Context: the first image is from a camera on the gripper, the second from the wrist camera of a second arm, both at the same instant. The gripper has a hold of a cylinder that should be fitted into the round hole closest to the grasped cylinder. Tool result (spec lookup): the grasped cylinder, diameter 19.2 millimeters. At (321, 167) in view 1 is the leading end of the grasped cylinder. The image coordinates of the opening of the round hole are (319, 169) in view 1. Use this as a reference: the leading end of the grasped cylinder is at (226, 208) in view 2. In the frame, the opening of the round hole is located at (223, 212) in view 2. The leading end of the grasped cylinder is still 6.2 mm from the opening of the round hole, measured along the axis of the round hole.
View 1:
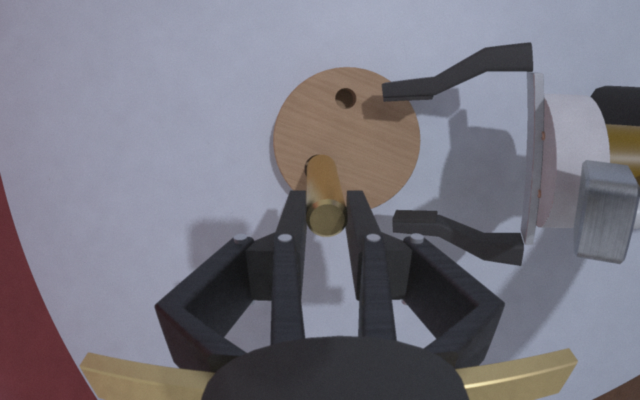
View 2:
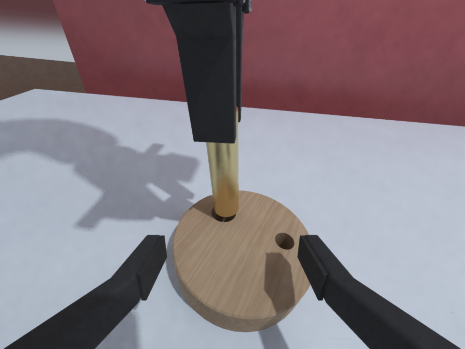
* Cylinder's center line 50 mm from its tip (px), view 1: (324, 195)
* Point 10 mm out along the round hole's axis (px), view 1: (318, 172)
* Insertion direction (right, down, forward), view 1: [0.00, -0.28, 0.96]
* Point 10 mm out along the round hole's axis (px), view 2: (224, 203)
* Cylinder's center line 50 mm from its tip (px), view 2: (223, 154)
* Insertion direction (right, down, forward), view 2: [-0.09, 0.78, 0.62]
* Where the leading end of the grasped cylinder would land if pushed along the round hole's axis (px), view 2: (226, 214)
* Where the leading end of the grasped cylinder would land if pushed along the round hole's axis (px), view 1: (321, 166)
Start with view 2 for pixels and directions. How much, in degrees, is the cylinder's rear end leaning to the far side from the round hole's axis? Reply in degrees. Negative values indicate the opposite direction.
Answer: -1
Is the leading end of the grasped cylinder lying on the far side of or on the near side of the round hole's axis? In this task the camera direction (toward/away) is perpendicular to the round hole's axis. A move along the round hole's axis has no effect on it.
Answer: Near side
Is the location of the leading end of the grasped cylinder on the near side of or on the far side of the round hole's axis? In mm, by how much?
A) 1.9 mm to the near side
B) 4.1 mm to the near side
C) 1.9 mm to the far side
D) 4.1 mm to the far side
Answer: A
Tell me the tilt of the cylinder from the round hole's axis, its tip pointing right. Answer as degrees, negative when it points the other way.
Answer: +7
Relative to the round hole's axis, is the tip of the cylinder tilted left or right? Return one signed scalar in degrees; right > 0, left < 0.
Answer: +7
